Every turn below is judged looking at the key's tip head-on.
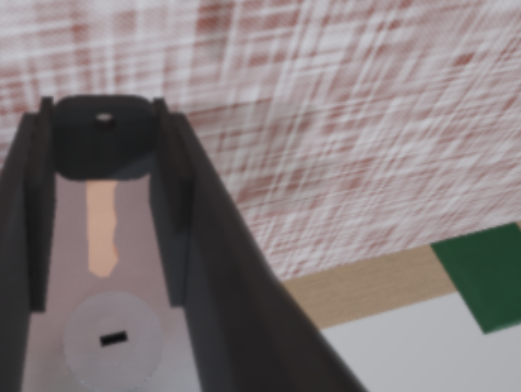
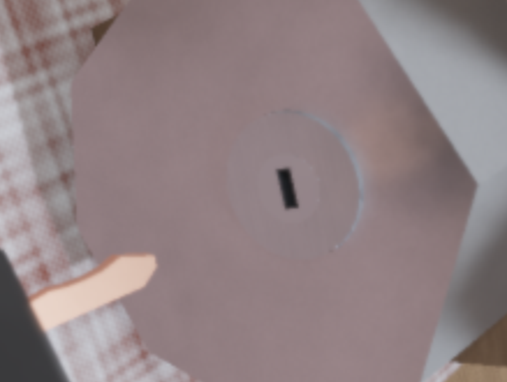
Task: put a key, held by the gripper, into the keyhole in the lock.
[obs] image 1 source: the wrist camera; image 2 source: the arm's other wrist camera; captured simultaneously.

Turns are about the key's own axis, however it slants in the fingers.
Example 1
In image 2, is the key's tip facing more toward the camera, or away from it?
away

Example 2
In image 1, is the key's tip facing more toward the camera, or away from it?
away
